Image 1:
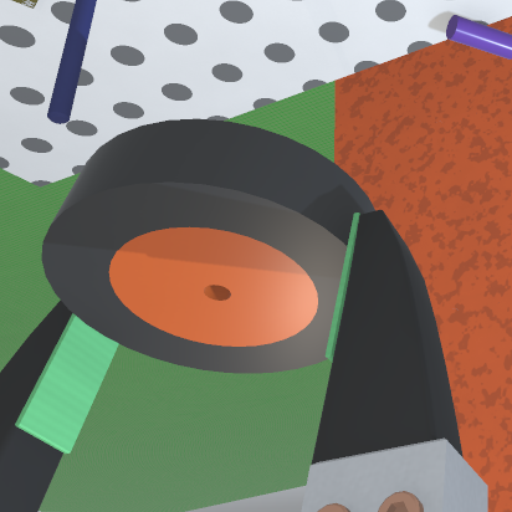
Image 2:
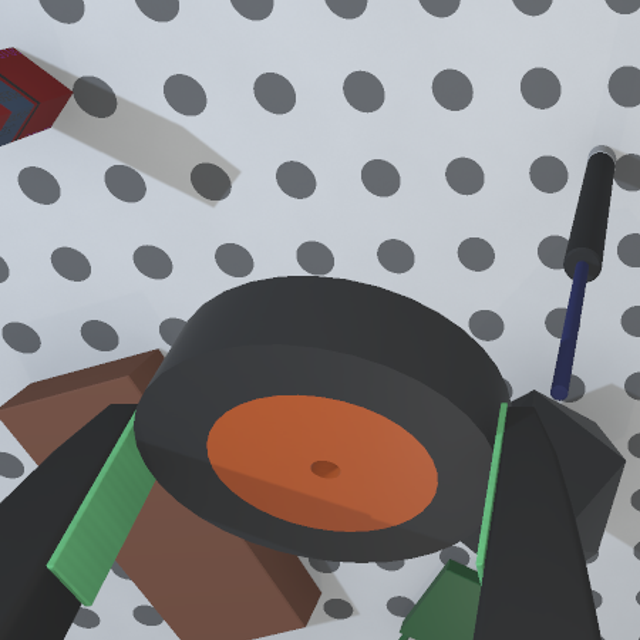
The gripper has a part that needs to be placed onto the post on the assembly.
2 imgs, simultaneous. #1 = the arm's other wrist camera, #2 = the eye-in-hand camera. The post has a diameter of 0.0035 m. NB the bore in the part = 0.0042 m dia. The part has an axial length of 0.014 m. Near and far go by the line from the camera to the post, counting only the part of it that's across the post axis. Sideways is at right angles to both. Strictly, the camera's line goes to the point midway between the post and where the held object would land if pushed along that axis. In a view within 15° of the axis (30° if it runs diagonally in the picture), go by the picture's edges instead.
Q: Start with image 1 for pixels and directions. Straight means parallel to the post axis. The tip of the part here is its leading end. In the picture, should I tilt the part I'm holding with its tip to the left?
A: Yes
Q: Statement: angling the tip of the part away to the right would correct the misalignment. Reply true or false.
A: false
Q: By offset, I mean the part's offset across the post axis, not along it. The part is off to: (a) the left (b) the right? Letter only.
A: b
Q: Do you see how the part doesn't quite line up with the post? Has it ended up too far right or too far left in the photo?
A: It's ended up too far right.
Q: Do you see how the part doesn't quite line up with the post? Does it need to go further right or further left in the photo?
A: It needs to go further left.
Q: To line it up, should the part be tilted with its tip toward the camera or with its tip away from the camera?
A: Tilt it 10° with its tip toward the camera.
